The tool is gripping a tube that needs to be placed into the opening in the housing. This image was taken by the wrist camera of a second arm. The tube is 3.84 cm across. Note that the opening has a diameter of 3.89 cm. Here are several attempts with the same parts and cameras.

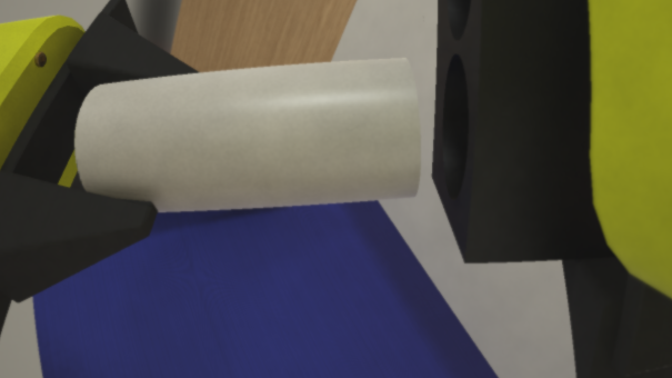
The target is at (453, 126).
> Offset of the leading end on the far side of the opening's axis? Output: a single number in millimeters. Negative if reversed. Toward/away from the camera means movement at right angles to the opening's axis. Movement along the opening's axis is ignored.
5.8

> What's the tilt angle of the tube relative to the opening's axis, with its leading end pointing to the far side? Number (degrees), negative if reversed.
4

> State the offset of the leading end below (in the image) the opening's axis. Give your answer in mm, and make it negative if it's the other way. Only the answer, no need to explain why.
0.5

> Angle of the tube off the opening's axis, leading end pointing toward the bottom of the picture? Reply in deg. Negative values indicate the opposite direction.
-5
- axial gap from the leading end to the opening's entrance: 11.7 mm

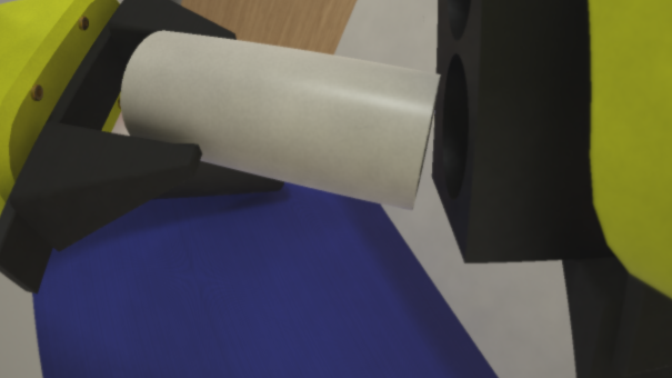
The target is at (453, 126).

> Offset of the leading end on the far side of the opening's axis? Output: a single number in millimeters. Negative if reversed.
6.0

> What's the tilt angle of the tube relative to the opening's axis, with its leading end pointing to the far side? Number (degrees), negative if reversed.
-8

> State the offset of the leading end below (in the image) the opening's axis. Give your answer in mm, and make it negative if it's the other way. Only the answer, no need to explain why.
4.5

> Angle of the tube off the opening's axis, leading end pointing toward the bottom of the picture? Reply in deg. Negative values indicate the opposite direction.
11
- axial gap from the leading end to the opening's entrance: 6.3 mm

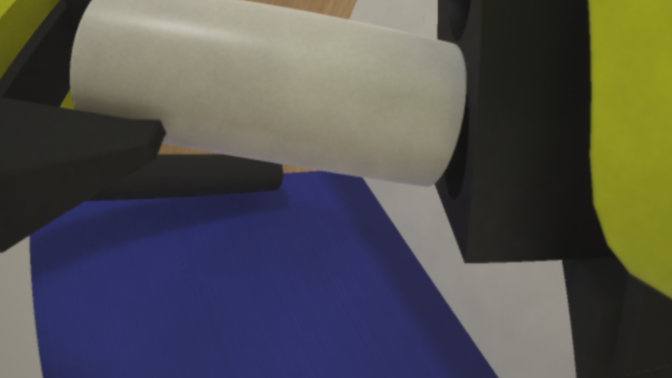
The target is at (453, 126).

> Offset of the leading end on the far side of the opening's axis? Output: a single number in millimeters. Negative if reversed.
-0.6

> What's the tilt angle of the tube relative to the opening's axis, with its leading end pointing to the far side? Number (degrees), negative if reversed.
11

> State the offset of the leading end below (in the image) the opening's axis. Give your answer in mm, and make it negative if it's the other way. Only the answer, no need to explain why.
-3.1

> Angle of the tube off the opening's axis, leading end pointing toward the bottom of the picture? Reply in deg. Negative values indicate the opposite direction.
9
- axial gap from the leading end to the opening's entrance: 4.9 mm

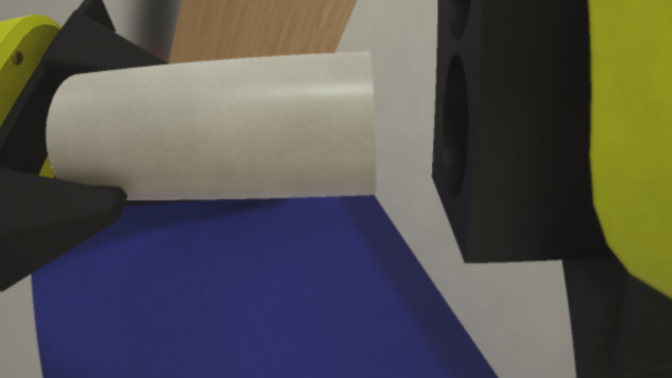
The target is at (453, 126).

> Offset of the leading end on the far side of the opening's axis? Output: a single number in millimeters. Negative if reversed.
3.2

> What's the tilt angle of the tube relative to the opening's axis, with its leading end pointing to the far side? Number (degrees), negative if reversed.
2

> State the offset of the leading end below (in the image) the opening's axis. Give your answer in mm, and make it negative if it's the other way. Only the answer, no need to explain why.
-0.6

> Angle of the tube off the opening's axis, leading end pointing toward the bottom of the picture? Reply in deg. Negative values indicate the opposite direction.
-3
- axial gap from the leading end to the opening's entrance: 21.7 mm

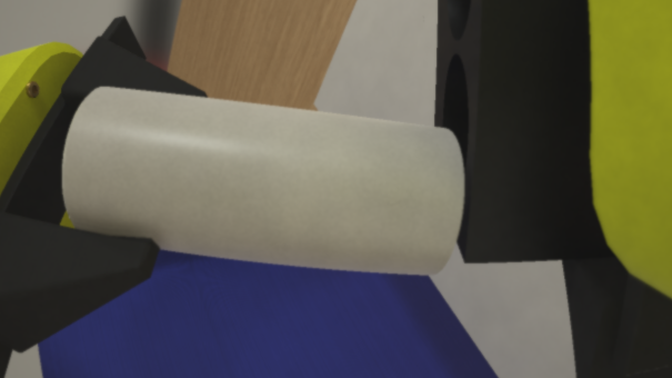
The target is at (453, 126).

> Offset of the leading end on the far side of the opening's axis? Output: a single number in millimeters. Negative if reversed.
-1.6

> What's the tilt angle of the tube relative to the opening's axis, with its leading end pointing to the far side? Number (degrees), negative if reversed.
11

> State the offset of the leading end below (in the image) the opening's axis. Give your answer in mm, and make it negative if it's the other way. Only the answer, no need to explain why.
19.7

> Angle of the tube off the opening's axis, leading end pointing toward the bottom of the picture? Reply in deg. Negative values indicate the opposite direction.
6
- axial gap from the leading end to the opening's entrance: 4.9 mm

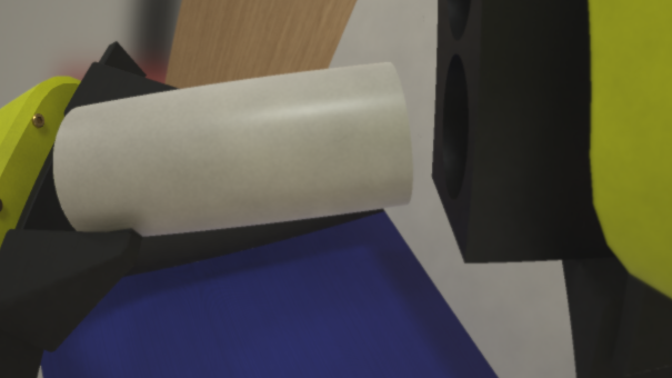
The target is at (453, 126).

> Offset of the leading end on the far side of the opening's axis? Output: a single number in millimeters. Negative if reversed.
2.1

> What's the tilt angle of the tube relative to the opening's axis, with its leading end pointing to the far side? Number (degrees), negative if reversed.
7

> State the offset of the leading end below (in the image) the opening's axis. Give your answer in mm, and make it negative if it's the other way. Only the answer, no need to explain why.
2.1

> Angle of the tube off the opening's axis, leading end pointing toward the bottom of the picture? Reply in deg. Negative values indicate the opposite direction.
-8
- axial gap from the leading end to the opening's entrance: 15.1 mm

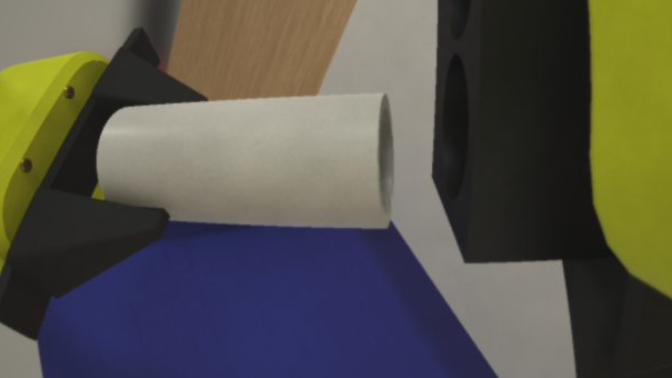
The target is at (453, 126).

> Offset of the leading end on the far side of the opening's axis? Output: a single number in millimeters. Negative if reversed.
10.0

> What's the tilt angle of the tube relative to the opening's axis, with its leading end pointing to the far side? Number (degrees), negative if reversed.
-8

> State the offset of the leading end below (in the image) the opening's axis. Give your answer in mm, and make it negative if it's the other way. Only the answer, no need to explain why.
9.7

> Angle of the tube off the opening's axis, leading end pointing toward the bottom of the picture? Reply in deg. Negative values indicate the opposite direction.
-2
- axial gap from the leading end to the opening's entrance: 17.3 mm

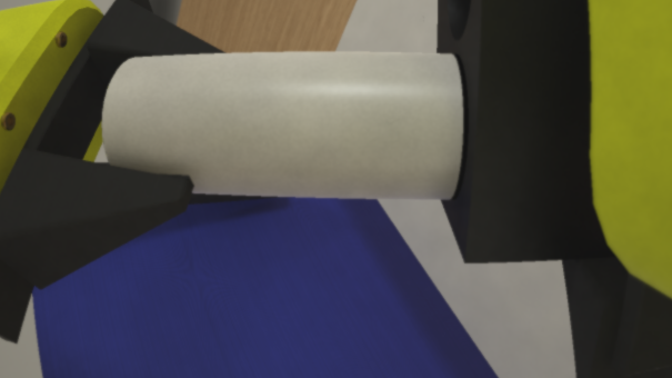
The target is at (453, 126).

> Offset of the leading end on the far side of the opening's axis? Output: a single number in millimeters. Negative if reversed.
0.0

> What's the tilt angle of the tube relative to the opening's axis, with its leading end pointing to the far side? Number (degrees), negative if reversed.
0

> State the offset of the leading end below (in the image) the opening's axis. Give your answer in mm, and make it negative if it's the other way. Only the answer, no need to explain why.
0.0

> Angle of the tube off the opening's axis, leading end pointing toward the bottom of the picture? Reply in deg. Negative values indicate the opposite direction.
0
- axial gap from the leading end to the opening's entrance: 1.2 mm
